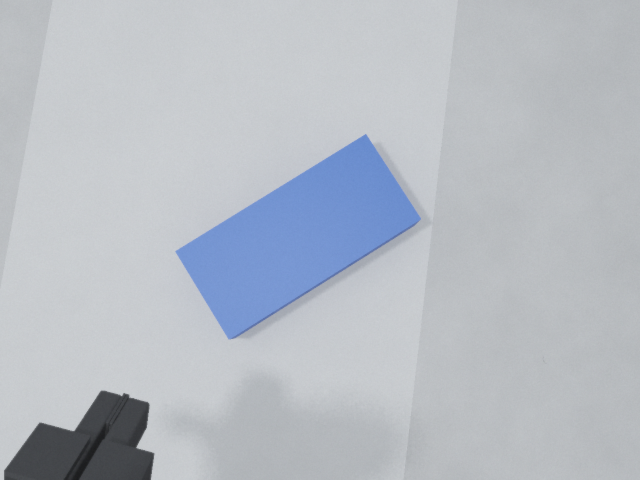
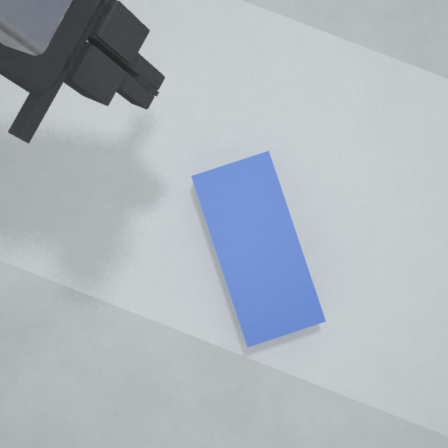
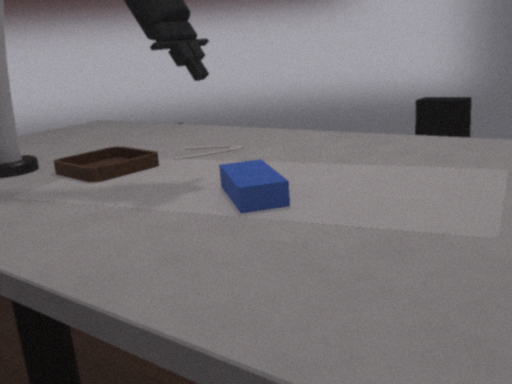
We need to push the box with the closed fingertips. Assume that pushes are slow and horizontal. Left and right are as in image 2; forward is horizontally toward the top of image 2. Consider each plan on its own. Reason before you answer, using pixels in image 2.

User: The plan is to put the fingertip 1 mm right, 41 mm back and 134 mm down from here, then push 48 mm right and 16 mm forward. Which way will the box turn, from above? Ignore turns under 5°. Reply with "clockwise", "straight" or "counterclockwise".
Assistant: Center of mass: (257, 248)
Path: (172, 193) to (236, 172)
Looking along the push, its line passes 59 mm left of the center of mass.
Pushing on the left turns it clockwise.
Answer: clockwise

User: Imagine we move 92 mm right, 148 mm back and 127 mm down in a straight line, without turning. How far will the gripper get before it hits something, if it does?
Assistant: Path of the gripper's tip: (149, 91) to (296, 339)
Height above the table: 143 mm to 17 mm
After 187 mm, a finger hits the box at (274, 309).
Answer: About 187 mm

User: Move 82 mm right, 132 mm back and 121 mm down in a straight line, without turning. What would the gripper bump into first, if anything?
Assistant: Path of the gripper's tip: (149, 91) to (283, 317)
Height above the table: 143 mm to 22 mm
After 178 mm, a finger hits the box at (267, 295).
Answer: The box
